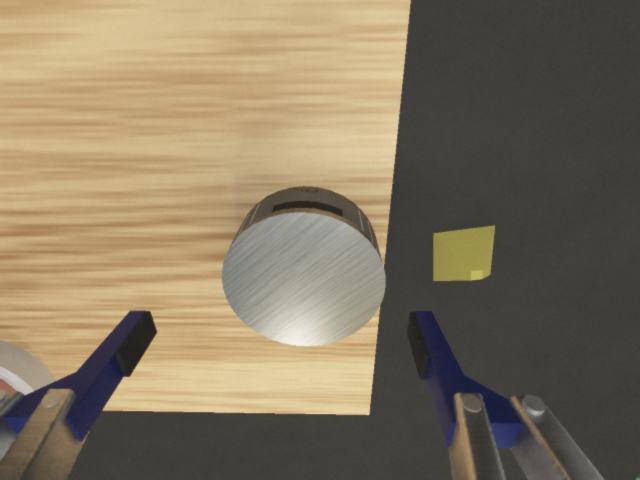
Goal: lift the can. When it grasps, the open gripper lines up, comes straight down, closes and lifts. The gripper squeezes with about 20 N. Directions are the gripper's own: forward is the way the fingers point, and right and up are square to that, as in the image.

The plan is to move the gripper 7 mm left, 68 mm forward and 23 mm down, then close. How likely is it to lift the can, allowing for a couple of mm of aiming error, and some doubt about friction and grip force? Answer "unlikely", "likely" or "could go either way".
unlikely

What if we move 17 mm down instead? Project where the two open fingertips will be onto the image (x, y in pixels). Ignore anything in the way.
(165, 353) and (403, 355)

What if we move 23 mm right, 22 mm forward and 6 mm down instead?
(235, 296) and (451, 296)

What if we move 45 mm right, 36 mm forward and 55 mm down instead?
(296, 352) and (469, 353)

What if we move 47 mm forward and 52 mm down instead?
(216, 332) and (380, 333)

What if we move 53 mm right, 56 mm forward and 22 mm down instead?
(310, 279) and (483, 279)

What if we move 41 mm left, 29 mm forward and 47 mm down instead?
(125, 351) and (304, 352)
